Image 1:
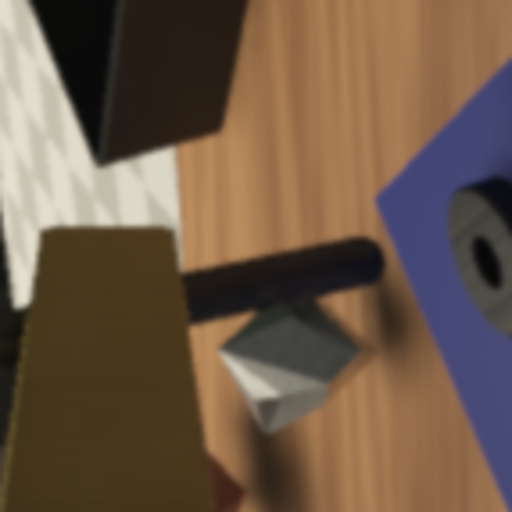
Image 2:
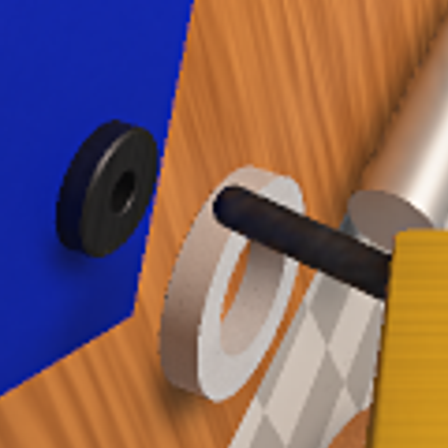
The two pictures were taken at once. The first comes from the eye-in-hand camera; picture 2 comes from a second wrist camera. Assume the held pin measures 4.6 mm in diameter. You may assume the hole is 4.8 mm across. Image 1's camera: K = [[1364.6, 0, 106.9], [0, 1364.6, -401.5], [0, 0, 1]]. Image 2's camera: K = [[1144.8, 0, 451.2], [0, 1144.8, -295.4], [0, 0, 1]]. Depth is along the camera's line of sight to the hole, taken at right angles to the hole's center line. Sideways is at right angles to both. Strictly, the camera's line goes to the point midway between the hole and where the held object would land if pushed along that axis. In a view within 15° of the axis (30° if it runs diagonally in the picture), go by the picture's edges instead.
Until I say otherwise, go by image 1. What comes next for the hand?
Swing the held pin's rear end 5 deg down in the image and 7 deg farther from the camera, pivoting on its tip. Shift the held pin 3.5 mm down in the image and 1.6 mm closer to the camera. Then guide it straight in.
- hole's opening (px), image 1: (486, 262)
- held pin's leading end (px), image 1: (381, 256)
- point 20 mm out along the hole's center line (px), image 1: (310, 324)
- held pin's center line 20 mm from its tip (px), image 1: (202, 295)
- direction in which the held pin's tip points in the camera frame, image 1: [0.92, 0.01, 0.40]
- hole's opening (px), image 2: (123, 192)
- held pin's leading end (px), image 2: (216, 198)
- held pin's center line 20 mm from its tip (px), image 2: (370, 270)
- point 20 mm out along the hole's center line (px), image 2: (276, 242)
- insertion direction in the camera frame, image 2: [-0.93, -0.13, 0.34]
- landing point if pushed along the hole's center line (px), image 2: (143, 175)
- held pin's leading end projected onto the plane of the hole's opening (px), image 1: (465, 228)
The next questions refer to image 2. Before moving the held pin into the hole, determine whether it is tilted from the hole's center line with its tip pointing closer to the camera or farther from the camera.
closer
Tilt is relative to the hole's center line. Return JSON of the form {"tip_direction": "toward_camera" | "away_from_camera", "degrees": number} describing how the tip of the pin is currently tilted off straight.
{"tip_direction": "toward_camera", "degrees": 6}
